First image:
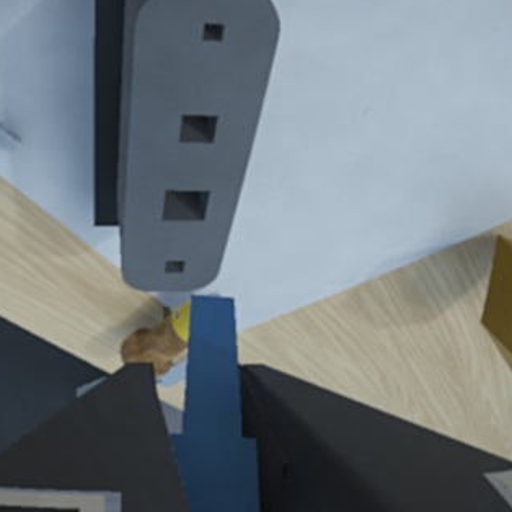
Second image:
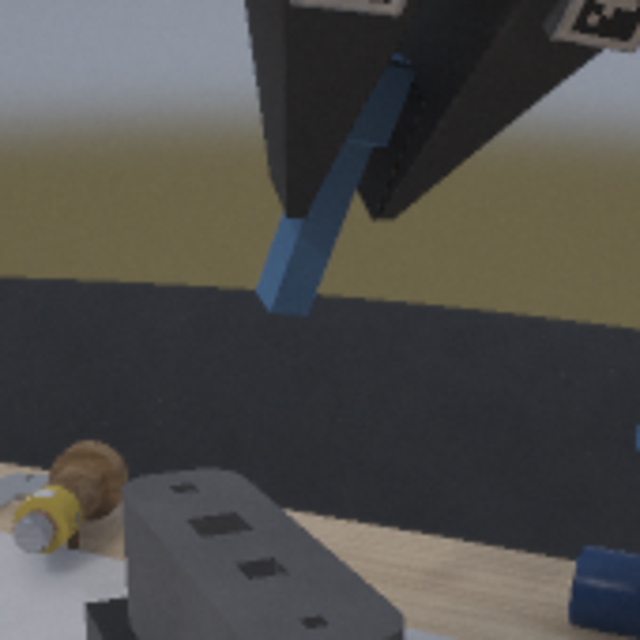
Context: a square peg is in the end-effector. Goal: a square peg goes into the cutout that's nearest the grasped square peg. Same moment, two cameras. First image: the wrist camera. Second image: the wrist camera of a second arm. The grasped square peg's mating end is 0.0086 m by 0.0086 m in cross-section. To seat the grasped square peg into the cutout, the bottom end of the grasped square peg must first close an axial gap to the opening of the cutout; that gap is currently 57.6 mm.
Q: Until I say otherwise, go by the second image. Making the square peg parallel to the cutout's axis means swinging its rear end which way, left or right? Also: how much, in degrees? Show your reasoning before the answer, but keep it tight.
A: Tip at (281, 303)
30 mm back along its center line: (329, 172)
If it were straight, that would be at (282, 156)
The difference has a component of 46.3 px right
At about 5.17 px/mm, that's 46.3 / 5.17 = 9.0 mm
Its rear end leans asin(9.0 / 30) = 17° that way, so its tip points left
Answer: Left, 17 deg
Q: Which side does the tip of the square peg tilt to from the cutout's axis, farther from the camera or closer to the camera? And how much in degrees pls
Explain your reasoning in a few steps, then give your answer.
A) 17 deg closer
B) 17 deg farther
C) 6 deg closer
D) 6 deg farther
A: If it were straight, the square peg would be seen about 81° from end-on
It's seen about 64° from end-on
Its rear end leans 81 - 64 = 17° closer to the camera, so its tip points farther from the camera
Answer: B
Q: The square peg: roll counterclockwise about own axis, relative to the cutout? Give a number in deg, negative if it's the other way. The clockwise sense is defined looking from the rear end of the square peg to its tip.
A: 3
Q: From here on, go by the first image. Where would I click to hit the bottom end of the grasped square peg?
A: (211, 314)
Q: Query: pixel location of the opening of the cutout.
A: (198, 129)
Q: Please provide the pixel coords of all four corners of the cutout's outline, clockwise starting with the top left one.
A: (182, 114), (218, 115), (213, 143), (178, 142)
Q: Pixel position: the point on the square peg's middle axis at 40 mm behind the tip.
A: (208, 466)
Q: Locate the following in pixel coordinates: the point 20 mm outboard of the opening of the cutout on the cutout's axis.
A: (208, 181)
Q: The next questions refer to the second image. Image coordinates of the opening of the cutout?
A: (262, 568)
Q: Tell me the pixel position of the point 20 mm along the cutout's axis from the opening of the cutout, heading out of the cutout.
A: (261, 480)
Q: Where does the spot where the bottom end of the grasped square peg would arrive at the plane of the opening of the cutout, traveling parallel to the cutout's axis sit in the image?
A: (281, 565)
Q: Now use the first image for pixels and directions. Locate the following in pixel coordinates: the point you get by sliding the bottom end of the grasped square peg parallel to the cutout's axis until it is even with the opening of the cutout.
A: (181, 128)
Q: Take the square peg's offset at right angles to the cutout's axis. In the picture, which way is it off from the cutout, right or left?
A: left
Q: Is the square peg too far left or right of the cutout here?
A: left
